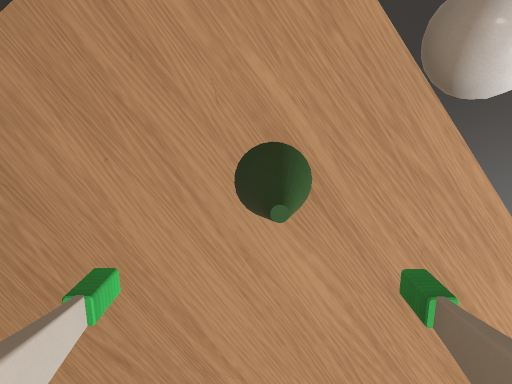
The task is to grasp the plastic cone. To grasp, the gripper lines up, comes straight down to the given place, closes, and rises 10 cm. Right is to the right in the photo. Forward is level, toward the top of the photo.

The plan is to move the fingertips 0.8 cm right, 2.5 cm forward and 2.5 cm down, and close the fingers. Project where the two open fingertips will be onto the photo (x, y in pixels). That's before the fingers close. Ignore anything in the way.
(156, 199) and (401, 200)

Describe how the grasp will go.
It's held firmly, and lifts cleanly.

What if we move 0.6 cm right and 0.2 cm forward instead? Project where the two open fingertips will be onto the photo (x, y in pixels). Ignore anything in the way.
(134, 275) and (415, 276)

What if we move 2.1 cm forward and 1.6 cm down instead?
(130, 215) and (389, 215)
